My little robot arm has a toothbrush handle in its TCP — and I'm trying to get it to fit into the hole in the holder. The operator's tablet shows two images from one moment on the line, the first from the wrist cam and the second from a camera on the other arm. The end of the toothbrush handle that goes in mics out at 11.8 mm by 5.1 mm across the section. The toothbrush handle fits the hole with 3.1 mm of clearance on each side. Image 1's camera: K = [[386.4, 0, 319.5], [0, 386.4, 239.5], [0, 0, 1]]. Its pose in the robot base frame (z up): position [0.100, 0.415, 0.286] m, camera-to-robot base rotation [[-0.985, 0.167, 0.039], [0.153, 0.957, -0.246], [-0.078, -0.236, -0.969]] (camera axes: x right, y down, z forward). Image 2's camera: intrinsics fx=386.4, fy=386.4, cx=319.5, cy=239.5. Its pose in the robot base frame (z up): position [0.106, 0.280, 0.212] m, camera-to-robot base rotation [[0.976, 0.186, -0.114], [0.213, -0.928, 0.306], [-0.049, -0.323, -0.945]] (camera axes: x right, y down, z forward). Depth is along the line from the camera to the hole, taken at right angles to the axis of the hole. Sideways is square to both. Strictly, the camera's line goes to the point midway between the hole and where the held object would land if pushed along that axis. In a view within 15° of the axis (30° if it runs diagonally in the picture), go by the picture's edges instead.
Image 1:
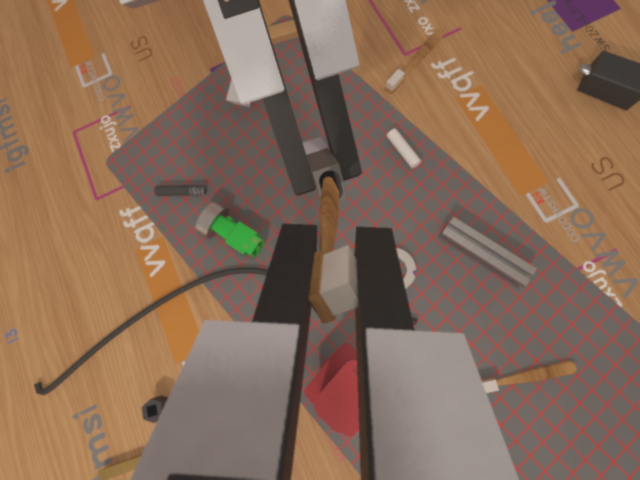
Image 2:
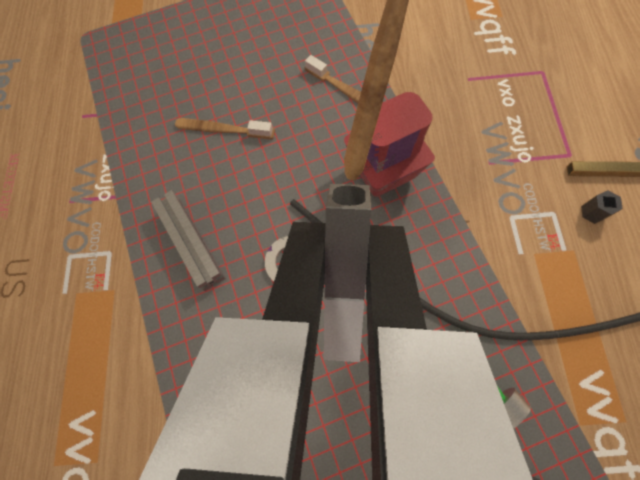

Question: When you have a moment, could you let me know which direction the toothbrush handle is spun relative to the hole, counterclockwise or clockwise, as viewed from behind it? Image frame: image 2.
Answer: Counterclockwise

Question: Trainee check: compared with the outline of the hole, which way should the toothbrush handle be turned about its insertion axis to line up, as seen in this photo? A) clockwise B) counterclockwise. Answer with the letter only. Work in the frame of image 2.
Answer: A

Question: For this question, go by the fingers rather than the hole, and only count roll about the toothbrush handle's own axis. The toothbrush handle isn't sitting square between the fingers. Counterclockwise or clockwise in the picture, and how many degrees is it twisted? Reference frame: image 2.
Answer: Counterclockwise, 28°

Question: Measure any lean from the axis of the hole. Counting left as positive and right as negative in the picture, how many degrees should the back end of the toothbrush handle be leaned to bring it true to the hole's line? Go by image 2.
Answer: 12°

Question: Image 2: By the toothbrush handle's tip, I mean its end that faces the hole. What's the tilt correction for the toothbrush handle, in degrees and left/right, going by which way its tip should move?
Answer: 12° right

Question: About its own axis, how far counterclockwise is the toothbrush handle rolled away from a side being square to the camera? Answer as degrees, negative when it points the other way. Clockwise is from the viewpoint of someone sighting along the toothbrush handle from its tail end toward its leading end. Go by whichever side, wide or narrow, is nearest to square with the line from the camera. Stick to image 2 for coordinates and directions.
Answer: 16

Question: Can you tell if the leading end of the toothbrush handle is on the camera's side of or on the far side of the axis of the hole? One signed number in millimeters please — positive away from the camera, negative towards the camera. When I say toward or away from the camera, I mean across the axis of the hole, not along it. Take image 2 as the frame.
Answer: -4.0

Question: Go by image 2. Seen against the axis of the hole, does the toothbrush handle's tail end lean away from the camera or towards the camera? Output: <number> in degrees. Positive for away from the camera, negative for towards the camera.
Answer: 0

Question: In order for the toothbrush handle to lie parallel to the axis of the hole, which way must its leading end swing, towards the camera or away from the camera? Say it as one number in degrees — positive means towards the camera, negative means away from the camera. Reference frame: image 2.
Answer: 0
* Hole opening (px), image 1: (331, 186)
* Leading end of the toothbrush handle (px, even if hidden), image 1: (331, 184)
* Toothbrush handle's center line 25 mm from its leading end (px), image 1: (329, 204)
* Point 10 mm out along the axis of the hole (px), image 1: (334, 192)
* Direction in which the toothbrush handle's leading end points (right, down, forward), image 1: [0.06, -0.49, 0.87]
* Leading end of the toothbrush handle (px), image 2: (350, 176)
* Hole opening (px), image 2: (349, 195)
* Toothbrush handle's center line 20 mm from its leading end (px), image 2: (367, 113)
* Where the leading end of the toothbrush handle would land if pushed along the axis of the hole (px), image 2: (349, 199)
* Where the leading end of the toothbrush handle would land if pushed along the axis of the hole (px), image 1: (328, 179)
